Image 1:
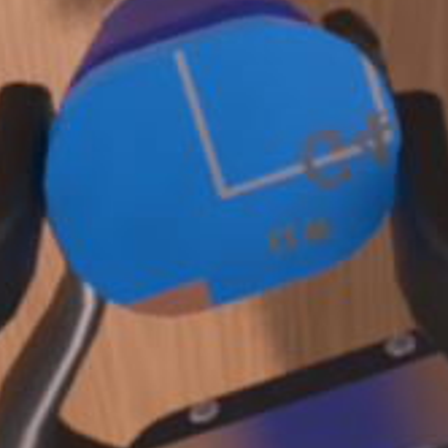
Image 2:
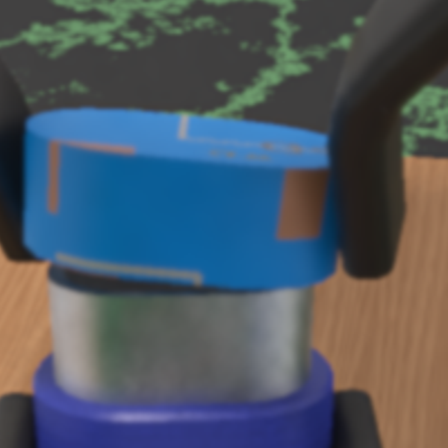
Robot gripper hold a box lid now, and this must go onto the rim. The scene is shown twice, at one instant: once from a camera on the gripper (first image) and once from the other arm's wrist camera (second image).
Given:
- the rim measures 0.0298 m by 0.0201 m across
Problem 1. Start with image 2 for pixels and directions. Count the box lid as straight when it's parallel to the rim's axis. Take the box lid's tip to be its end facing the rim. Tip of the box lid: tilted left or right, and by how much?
Left by 5.9°

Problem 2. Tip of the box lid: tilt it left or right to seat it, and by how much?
Right by 5.9°

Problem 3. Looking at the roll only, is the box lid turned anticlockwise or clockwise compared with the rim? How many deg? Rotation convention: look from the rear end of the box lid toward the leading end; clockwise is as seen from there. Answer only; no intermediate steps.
Clockwise, 2.7°

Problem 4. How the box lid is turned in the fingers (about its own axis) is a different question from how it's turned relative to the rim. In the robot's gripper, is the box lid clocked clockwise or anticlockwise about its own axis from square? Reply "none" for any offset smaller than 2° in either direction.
Anticlockwise
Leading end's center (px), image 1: [210, 150]
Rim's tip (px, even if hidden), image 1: [209, 147]
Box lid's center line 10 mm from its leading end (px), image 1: [224, 167]
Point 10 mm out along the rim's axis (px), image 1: [212, 168]
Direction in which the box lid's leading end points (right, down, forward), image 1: [-0.14, -0.19, 0.97]
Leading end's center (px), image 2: [181, 249]
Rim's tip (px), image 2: [181, 266]
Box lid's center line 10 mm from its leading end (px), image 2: [190, 157]
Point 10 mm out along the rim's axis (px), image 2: [179, 175]
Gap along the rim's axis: 1.9 mm
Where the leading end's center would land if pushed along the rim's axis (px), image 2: [181, 265]
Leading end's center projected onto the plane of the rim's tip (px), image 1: [210, 146]

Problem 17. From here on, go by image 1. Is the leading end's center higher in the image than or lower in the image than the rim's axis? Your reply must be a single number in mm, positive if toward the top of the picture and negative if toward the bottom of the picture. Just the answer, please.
0.1
